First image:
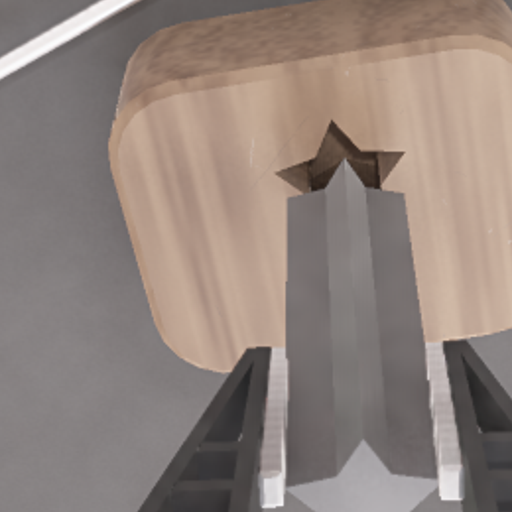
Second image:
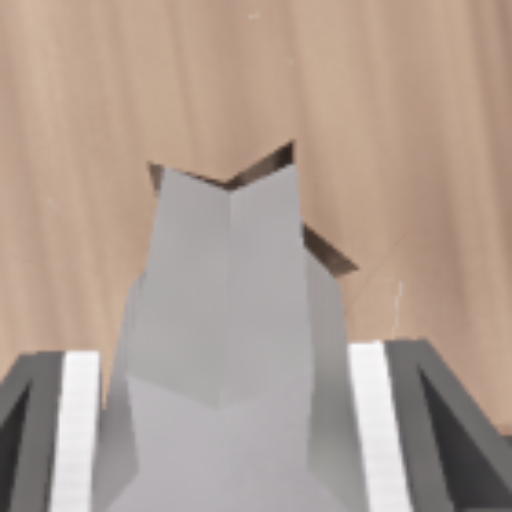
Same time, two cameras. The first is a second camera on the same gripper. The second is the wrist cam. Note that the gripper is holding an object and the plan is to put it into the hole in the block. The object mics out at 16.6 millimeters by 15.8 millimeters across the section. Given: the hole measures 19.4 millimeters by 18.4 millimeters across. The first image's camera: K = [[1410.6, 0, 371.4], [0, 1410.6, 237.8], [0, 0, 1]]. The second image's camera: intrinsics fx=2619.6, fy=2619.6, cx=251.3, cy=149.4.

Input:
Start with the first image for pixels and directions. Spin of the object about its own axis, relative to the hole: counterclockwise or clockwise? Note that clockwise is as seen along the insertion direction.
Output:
Clockwise
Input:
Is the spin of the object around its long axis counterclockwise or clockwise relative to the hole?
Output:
Clockwise
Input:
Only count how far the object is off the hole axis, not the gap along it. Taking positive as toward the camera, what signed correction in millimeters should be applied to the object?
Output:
+1.2 mm
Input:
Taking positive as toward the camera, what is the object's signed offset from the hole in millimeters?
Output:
-1.2 mm
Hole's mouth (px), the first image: [342, 181]
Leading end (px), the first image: [346, 211]
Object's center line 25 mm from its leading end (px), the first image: [352, 310]
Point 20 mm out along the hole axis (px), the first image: [348, 253]
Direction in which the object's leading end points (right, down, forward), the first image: [-0.05, -0.51, 0.86]
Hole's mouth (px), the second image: [236, 249]
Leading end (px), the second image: [233, 252]
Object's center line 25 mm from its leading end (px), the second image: [230, 332]
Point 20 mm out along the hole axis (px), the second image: [233, 308]
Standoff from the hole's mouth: 6.8 mm
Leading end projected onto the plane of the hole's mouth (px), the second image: [234, 234]
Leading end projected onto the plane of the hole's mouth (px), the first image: [344, 188]
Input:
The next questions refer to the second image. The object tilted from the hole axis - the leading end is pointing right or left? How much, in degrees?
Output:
0°
